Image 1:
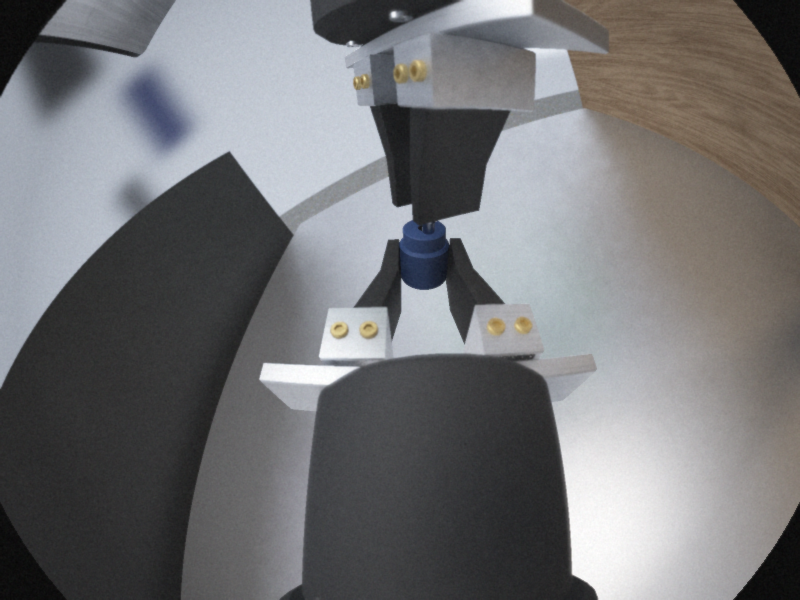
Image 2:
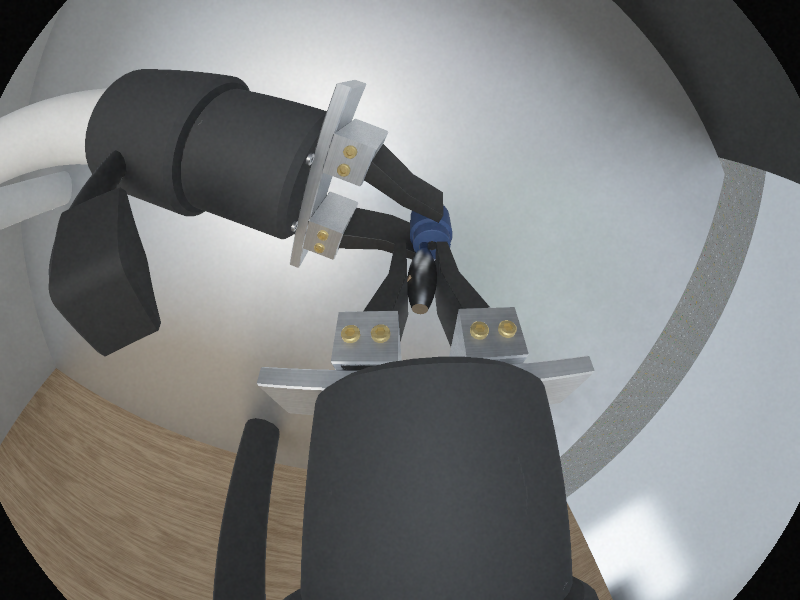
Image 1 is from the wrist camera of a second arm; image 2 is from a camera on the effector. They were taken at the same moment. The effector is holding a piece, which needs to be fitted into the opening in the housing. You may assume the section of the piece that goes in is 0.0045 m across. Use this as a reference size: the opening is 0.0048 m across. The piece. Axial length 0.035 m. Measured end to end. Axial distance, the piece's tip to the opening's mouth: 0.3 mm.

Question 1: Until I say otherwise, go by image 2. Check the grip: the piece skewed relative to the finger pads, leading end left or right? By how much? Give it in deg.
right, 6°

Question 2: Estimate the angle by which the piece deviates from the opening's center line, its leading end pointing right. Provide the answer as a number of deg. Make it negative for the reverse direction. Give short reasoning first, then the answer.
Leading end at (424,245)
30 mm back along its center line: (420,298)
If it were straight, that would be at (425,298)
The difference has a component of 5.2 px left
At about 2.81 px/mm, that's 5.2 / 2.81 = 1.9 mm
Its rear end leans asin(1.9 / 30) = 4° that way, so its leading end points right
Answer: +4

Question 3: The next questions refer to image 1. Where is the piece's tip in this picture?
(428,231)

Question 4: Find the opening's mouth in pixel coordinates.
(424,227)

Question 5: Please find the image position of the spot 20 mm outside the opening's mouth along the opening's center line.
(424,178)

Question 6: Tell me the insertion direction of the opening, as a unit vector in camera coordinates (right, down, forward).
[0.04, 0.70, 0.71]

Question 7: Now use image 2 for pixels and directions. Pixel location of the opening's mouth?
(431,245)

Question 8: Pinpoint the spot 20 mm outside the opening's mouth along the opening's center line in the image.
(433,278)

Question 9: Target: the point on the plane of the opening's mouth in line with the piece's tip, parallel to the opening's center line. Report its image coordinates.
(424,245)

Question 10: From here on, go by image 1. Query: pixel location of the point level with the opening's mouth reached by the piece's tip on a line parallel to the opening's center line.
(428,231)

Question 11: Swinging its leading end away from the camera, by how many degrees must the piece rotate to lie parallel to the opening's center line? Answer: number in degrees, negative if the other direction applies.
-3
